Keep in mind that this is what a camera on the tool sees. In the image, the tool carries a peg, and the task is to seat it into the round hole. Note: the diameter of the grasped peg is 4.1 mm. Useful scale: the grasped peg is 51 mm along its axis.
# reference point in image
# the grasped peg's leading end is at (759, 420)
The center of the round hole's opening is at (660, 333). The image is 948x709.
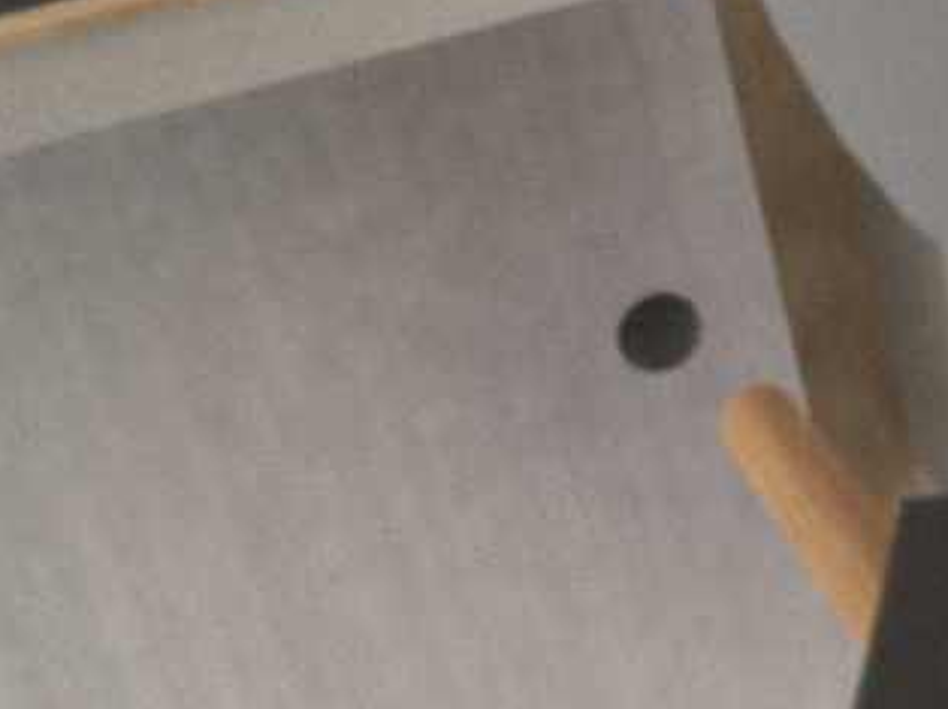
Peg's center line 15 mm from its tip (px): (856, 554)
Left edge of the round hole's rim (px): (616, 340)
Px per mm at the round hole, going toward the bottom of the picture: 15.2
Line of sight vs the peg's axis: 30 deg
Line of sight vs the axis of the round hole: 26 deg
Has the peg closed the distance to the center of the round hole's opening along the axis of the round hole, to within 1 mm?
No
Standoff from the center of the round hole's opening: 18.2 mm
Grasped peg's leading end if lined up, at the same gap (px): (746, 459)
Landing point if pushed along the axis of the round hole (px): (670, 299)
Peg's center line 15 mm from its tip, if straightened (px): (856, 554)
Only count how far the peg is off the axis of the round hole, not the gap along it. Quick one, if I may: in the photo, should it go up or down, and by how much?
Down, 2.1 mm
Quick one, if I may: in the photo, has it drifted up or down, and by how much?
Up, 2.1 mm
